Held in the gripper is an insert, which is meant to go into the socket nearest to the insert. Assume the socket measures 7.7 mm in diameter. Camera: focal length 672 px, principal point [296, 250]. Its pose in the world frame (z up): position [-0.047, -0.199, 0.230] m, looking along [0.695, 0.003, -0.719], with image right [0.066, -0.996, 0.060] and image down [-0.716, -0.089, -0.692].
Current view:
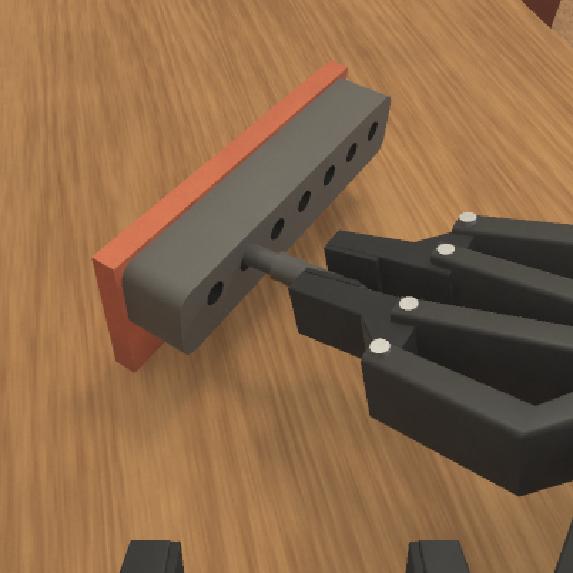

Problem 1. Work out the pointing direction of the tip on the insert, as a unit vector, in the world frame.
[0.43, 0.90, -0.05]

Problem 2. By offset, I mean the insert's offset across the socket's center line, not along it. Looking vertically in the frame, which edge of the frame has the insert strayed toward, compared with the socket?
The top edge

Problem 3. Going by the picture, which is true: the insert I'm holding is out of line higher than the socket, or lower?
higher

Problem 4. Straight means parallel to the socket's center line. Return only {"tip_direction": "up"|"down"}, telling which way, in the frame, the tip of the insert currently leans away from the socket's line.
{"tip_direction": "down"}

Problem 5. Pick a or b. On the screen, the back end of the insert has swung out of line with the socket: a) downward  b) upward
b

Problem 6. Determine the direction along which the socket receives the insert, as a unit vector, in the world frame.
[0.48, 0.88, 0.00]

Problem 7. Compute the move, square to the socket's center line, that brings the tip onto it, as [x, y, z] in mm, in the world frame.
[0.1, 0.0, -2.8]

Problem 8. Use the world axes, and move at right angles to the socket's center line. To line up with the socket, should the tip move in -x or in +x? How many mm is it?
0 mm

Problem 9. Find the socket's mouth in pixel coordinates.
[247, 259]

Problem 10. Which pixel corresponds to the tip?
[248, 253]

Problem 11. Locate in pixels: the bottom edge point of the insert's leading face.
[244, 264]

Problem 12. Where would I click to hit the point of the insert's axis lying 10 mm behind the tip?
[278, 266]

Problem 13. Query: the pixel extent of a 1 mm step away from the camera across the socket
1.3

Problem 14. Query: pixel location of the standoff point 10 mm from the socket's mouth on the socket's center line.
[276, 274]

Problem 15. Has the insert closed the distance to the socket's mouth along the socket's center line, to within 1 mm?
Yes

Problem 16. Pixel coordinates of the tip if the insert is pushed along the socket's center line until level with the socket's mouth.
[247, 253]
